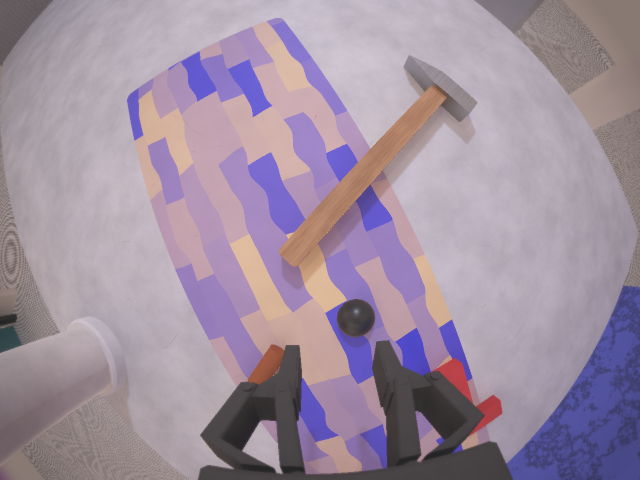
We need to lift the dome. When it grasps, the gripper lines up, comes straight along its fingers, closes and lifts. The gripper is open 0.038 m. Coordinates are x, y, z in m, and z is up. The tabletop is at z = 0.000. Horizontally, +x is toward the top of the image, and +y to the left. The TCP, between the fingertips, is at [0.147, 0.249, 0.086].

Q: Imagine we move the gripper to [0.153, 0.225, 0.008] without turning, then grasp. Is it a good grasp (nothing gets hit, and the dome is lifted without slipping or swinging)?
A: Yes

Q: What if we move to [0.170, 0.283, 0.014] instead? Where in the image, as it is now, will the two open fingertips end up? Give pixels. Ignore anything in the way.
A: [261, 293] and [310, 292]

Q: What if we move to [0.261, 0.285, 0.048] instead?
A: [250, 164] and [306, 161]

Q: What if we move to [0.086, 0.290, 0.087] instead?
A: [236, 441] and [298, 445]

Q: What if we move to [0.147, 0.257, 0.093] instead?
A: [284, 363] and [361, 361]
